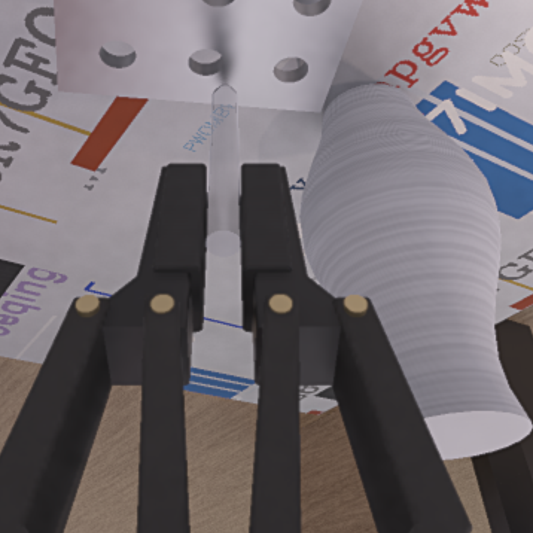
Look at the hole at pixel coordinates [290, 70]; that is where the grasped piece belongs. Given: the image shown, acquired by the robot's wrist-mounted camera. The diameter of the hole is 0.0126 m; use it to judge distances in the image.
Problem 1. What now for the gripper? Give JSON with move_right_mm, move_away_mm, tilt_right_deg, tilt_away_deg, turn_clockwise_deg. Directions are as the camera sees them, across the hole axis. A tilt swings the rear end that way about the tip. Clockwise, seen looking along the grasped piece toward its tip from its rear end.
{"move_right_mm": 24.2, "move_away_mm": -3.5, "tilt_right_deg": 1, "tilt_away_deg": 15, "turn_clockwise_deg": 0}
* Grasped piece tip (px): (225, 85)
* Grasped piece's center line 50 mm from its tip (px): (224, 168)
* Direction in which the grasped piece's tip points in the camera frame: [0.00, -0.53, 0.85]
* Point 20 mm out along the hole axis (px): (297, 110)
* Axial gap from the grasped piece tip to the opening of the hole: 0.4 mm
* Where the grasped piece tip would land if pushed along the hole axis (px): (225, 84)
